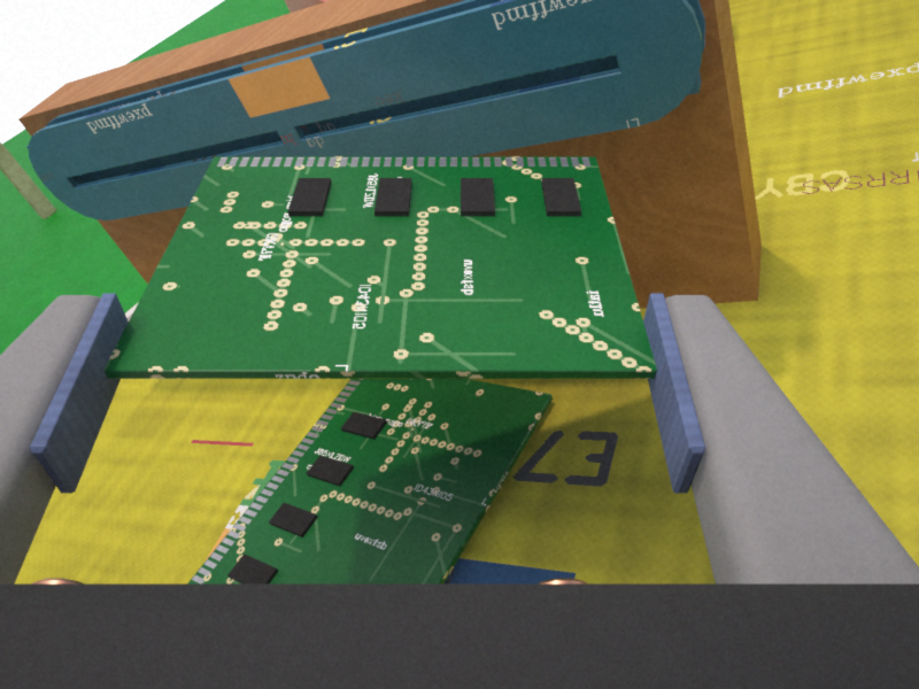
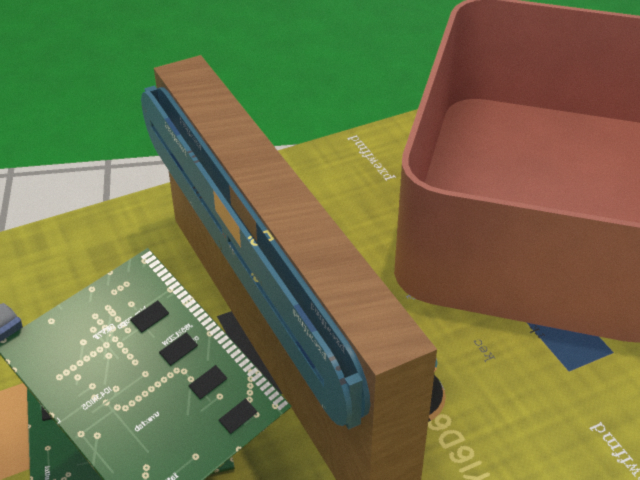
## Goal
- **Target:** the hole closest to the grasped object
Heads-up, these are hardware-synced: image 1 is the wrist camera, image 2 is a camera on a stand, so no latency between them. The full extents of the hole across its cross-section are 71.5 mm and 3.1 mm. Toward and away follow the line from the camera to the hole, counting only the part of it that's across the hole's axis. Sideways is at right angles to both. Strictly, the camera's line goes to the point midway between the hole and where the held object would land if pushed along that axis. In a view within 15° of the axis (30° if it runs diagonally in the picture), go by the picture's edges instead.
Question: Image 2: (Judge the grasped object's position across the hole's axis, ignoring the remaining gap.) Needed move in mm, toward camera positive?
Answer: 1.8 mm

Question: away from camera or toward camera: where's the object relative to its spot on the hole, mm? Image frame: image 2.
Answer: away from camera, 1.8 mm

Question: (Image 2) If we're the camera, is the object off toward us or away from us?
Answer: away from us

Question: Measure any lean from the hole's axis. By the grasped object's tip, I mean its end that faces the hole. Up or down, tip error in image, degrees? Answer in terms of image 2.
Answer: Up 14°

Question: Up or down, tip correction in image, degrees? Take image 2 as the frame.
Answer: Down 14°

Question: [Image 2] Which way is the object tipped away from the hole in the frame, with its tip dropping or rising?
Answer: rising

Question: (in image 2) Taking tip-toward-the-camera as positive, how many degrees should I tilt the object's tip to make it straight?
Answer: 12 degrees

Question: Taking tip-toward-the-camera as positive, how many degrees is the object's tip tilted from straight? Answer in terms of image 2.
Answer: -12 degrees

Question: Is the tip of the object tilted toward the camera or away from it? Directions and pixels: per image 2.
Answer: away

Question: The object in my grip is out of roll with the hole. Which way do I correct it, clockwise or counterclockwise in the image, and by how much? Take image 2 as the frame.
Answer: Counterclockwise, by 21°.

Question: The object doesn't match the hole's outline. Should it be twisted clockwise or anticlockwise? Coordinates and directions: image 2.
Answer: anticlockwise
